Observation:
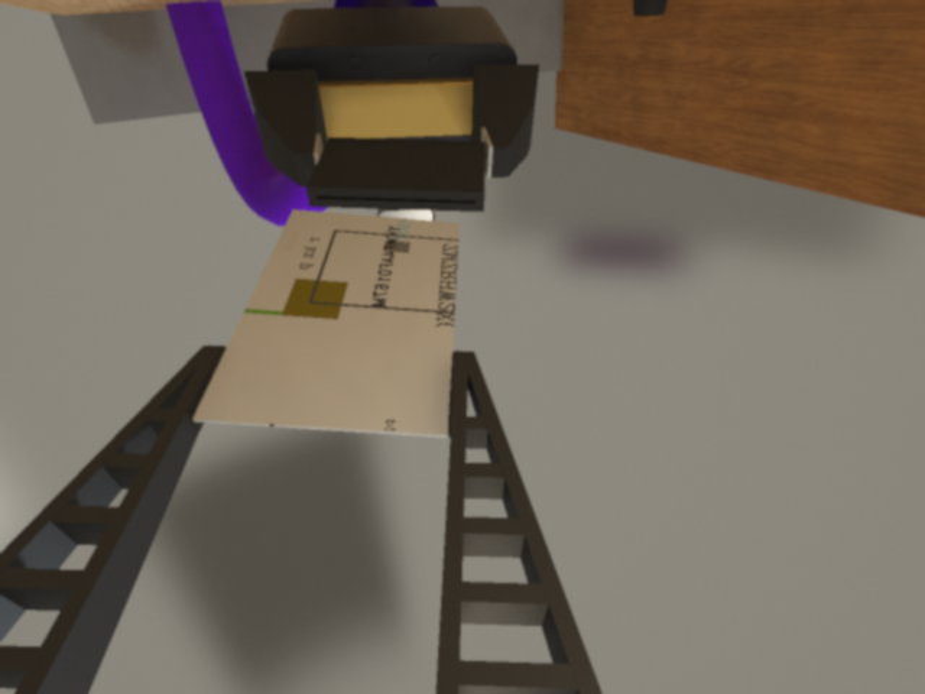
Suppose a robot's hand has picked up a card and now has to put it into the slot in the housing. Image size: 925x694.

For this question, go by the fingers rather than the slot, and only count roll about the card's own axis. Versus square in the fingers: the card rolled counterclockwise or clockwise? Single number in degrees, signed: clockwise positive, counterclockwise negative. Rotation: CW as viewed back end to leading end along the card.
4.0
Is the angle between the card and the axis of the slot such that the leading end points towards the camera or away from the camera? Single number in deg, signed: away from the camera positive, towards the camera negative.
0.4
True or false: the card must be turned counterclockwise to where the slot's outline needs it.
True
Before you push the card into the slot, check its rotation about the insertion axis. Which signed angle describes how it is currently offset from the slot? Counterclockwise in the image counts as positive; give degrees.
-3.3°
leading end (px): (376, 217)
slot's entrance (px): (396, 199)
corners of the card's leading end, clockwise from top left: (297, 209), (455, 222), (455, 224), (297, 212)
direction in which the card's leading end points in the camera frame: [0.02, -0.71, 0.70]
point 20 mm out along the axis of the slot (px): (388, 232)
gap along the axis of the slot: 11.8 mm
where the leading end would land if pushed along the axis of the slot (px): (381, 198)
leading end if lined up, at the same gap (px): (391, 218)
